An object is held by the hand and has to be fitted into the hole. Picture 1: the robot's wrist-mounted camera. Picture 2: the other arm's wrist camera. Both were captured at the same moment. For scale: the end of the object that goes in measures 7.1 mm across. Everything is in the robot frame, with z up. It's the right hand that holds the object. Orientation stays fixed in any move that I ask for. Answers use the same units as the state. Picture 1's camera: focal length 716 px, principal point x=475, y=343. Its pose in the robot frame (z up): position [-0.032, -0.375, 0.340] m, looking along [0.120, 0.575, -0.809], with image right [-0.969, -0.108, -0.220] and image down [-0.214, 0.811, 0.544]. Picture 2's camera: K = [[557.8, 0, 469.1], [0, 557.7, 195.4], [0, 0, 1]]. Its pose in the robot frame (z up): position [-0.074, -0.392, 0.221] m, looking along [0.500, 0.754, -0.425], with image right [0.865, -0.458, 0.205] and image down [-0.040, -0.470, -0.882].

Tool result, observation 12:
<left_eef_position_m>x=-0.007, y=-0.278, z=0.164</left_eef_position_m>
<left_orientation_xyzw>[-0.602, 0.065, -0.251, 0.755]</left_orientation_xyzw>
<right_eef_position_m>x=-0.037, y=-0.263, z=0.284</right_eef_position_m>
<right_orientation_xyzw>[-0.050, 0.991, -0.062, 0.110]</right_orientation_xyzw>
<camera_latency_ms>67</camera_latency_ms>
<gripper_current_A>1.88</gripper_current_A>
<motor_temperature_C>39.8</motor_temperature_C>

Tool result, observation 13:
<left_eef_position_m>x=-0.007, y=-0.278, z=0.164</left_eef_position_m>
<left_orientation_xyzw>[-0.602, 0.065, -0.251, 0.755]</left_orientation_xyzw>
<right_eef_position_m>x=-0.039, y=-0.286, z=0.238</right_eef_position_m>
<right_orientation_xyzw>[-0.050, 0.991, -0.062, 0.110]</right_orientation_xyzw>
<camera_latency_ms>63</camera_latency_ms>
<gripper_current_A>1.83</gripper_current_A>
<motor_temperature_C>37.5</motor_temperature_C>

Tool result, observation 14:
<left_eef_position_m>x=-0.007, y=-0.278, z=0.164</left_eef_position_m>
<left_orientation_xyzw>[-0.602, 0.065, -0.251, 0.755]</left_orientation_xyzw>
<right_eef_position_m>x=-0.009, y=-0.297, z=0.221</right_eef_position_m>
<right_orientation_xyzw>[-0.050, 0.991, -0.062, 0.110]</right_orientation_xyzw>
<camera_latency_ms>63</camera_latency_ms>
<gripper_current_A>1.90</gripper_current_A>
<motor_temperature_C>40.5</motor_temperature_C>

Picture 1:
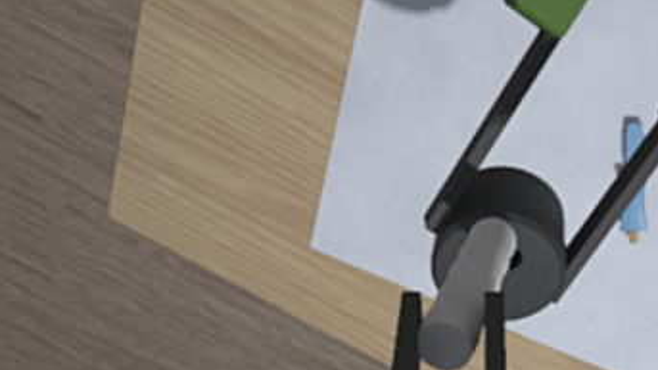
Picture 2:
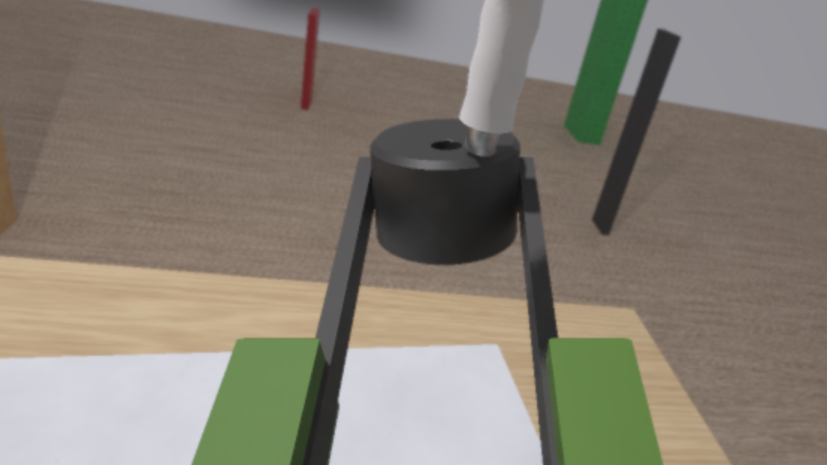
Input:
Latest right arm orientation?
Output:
[-0.050, 0.991, -0.062, 0.110]

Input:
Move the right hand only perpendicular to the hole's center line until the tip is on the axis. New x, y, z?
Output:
x=-0.013, y=-0.288, z=0.219
